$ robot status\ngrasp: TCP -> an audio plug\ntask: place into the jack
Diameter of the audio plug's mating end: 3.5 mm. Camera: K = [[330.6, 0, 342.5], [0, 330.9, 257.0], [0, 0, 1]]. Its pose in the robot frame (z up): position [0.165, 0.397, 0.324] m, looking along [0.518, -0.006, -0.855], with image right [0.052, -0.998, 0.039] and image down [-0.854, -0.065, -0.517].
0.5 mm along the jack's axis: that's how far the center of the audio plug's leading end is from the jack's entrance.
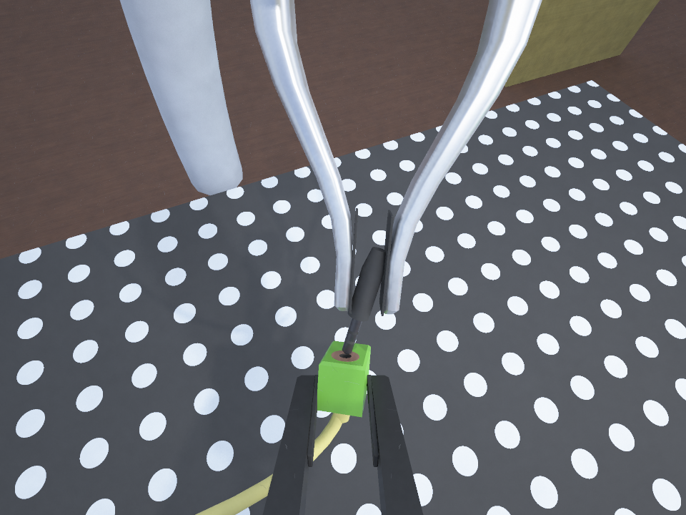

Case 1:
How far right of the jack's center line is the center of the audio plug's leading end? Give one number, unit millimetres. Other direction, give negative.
0.3
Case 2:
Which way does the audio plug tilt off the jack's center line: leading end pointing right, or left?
left
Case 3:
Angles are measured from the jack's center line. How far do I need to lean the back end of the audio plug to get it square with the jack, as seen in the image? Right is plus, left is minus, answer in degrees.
-13°
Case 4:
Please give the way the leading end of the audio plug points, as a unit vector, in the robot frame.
[-0.67, 0.21, -0.71]
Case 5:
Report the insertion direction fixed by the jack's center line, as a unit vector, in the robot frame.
[-0.80, 0.00, -0.60]
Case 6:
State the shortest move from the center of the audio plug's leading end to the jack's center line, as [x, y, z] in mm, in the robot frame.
[-1.3, 0.4, 1.8]
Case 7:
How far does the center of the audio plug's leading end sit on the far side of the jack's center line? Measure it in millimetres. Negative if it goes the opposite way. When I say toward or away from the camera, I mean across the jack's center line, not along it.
2.2
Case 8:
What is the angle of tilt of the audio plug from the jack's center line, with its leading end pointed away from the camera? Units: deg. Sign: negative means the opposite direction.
10
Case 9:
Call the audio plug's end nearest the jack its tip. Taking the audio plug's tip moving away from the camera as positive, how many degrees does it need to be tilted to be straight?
-10°
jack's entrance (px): (345, 355)
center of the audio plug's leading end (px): (346, 352)
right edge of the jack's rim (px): (351, 356)
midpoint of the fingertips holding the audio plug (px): (365, 307)
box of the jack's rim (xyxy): [339, 353, 351, 358]
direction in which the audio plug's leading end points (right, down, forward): [-0.27, 0.93, 0.26]
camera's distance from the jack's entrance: 11.5 cm
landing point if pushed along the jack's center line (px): (346, 353)
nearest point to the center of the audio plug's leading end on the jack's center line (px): (345, 354)
